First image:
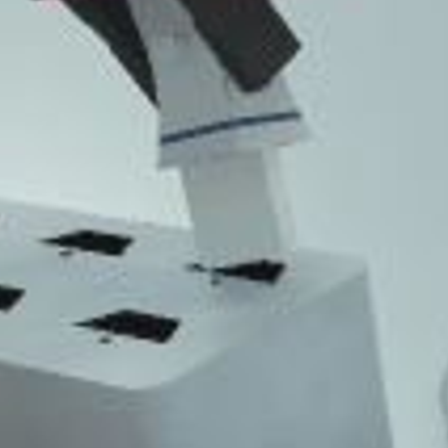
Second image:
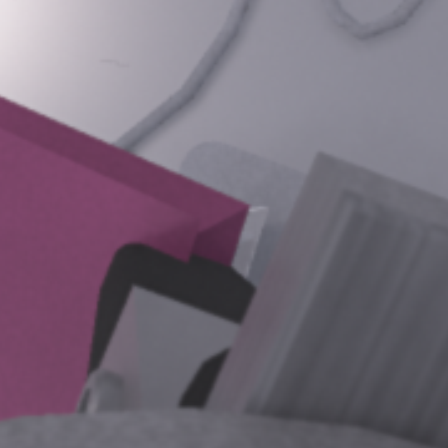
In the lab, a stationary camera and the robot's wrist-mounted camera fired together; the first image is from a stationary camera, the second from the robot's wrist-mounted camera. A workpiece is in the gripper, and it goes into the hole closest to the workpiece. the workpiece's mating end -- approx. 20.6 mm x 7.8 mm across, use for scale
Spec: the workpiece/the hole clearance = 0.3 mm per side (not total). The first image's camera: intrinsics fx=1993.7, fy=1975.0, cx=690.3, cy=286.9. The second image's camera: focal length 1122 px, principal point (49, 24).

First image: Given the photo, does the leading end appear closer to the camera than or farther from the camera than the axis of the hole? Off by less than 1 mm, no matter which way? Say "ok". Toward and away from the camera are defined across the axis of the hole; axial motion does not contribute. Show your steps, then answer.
Leading end at (258, 260), hole at (243, 267)
Gap along the axis ≈ 2.5 mm
Pushed straight in, it lands at (261, 273)
Its miss has a component of 8.6 px closer to the camera
Scale that way ≈ 2.0 px/mm
Offset = 8.6 / 2.0 = 4.3 mm
=> closer
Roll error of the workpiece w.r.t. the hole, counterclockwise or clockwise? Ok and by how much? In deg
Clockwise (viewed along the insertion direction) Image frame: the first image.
clockwise, 1°
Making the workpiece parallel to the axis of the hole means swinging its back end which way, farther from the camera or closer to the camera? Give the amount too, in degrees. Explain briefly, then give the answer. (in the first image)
If it were straight, the workpiece would be seen about 69° from end-on
It's seen about 89° from end-on
Its back end leans 89 - 69 = 20° farther from the camera, so its leading end points closer to the camera
=> closer, 20°
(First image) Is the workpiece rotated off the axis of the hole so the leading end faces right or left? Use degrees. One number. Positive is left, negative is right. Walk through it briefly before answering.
Leading end at (258, 260)
30 mm back along its center line: (222, 93)
If it were straight, that would be at (231, 98)
The difference has a component of 8.5 px left
At about 5.95 px/mm, that's 8.5 / 5.95 = 1.4 mm
Its back end leans asin(1.4 / 30) = 3° that way, so its leading end points right
=> -3
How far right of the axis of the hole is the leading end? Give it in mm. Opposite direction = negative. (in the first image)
2.8
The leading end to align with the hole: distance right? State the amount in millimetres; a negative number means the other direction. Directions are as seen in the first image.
-2.8
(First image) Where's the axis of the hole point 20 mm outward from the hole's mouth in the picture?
(225, 162)
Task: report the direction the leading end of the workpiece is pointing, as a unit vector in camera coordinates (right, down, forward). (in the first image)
[0.20, 0.98, 0.07]
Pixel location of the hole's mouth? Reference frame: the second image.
(212, 285)
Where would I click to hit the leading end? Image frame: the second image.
(228, 257)
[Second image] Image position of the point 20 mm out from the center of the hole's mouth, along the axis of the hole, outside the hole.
(195, 284)
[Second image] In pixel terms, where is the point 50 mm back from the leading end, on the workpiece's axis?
(64, 320)
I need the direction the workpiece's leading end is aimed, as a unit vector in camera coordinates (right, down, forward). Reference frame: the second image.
[0.52, 0.03, 0.85]
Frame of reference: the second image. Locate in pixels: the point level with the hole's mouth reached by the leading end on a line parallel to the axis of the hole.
(230, 257)
